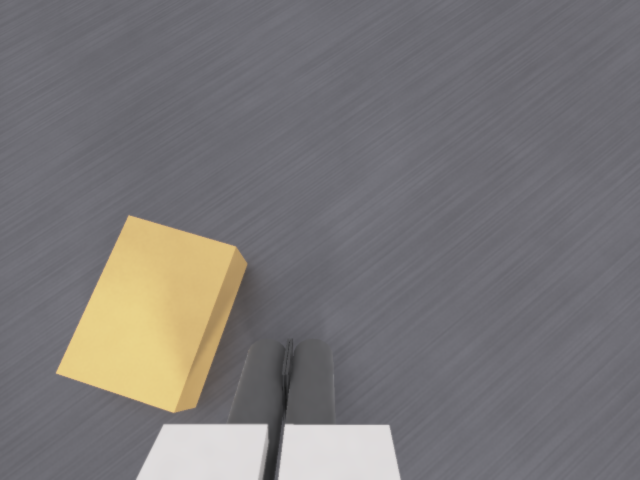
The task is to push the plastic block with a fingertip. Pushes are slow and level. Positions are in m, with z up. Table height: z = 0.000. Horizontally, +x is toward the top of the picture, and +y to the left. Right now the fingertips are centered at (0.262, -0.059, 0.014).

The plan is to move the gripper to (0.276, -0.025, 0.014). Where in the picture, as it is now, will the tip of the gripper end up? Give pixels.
(182, 319)

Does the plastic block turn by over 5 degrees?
No
